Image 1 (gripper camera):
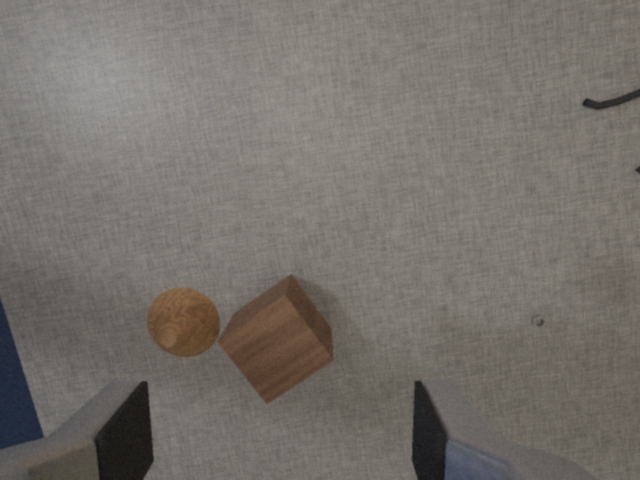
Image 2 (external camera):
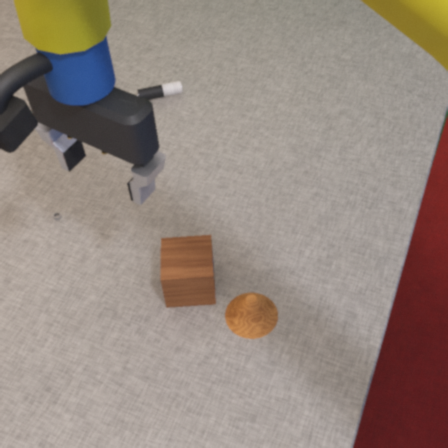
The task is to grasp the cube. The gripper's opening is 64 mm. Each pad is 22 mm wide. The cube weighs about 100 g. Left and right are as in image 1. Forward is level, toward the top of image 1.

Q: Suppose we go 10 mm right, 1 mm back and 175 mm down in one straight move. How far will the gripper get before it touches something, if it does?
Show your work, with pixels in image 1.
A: Path of the gripper's tip: (281, 420) to (322, 264)
Height above the table: 223 mm to 48 mm
Nothing is in the way.
Answer: All the way
